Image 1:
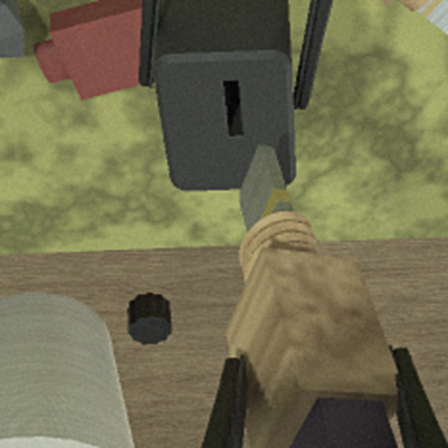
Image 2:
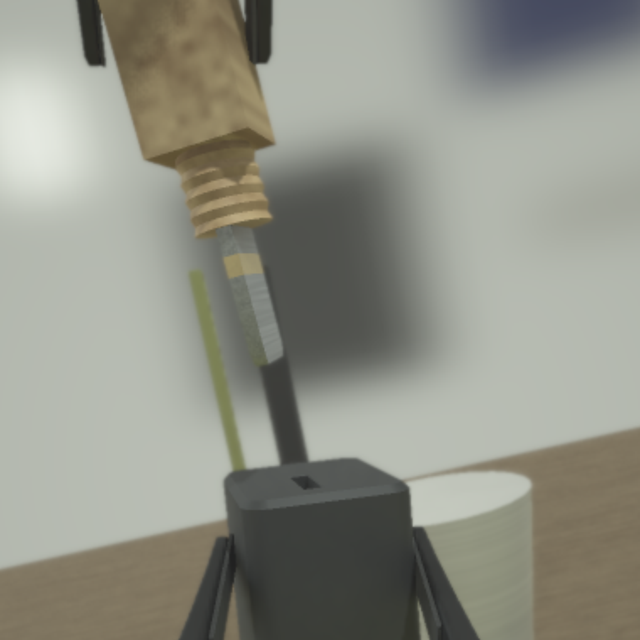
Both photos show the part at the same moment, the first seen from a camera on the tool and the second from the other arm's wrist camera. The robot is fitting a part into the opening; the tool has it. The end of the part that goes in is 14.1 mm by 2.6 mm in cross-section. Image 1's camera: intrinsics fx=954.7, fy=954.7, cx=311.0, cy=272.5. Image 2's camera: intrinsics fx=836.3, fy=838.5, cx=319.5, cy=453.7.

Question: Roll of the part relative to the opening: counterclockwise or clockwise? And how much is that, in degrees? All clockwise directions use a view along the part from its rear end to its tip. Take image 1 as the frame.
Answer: Clockwise, 22°
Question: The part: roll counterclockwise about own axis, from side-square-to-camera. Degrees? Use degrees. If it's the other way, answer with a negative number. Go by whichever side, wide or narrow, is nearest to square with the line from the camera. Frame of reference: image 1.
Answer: -31
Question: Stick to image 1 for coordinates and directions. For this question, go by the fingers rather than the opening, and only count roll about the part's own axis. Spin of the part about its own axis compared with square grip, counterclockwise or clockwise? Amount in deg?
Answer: Clockwise, 23°
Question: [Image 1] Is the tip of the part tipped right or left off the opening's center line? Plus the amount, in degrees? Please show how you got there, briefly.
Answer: Tip at (254, 169)
50 mm back along its center line: (308, 359)
If it were straight, that would be at (255, 366)
The difference has a component of 52.6 px right
At about 6.15 px/mm, that's 52.6 / 6.15 = 8.6 mm
Its rear end leans asin(8.6 / 50) = 10° that way, so its tip points left
=> Left, 10°
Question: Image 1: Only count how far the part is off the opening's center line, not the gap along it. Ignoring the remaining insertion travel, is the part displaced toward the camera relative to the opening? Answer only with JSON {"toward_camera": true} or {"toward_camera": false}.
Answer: {"toward_camera": true}
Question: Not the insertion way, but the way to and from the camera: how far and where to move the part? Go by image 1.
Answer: 1.7 mm farther from the camera
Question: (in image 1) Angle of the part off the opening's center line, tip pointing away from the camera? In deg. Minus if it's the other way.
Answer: 1
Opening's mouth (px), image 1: (233, 109)
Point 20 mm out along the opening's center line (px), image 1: (232, 169)
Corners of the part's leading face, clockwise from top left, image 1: (258, 144), (269, 145), (250, 192), (239, 191)
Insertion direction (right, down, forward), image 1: [-0.04, -0.72, 0.69]
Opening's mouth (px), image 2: (305, 481)
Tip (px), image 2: (269, 361)
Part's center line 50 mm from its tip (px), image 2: (188, 59)
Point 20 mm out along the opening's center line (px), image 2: (295, 369)
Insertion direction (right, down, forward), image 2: [0.09, 0.99, 0.14]
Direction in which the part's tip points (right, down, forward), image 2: [0.25, 0.95, 0.18]
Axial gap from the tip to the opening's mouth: 21.9 mm
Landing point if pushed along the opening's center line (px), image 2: (281, 485)
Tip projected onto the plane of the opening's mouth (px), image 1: (254, 103)
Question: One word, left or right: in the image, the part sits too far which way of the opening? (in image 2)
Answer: left
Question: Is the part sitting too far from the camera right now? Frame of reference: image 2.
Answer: No
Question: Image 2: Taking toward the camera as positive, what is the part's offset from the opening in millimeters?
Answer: 2.1 mm
